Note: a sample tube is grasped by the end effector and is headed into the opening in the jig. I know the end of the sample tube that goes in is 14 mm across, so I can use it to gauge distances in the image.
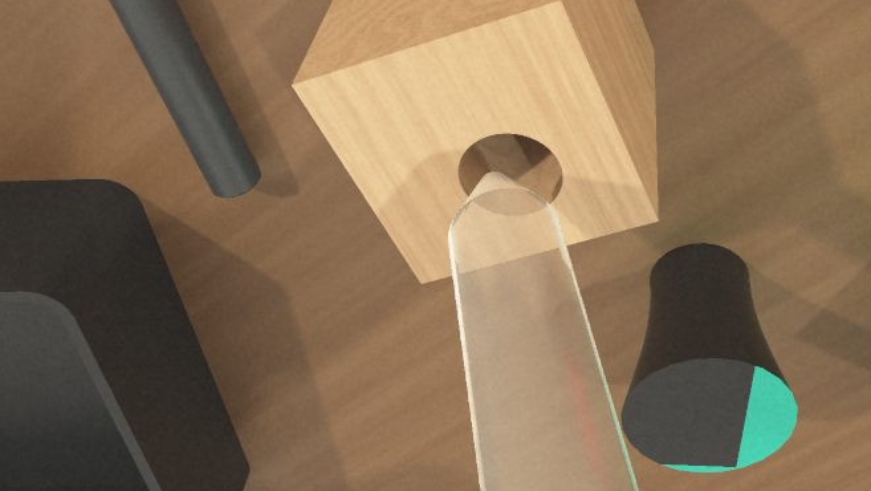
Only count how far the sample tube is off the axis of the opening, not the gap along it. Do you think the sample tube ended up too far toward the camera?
Yes
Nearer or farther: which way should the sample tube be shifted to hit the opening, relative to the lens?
Farther
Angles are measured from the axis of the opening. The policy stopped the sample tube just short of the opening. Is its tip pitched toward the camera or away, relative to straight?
Its tip is pitched away from the camera.
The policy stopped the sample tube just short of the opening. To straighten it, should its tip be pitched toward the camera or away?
Its tip should be pitched toward the camera.
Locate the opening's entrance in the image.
(510, 175)
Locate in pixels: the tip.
(493, 182)
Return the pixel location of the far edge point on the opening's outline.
(503, 214)
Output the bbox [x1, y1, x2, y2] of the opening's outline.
[458, 133, 562, 215]
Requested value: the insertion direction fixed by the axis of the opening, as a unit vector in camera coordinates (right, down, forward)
[0.00, -0.60, 0.80]
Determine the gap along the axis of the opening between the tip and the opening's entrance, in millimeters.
6.9
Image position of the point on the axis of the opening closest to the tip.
(505, 206)
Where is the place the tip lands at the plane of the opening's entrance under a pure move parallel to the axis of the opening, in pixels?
(499, 151)
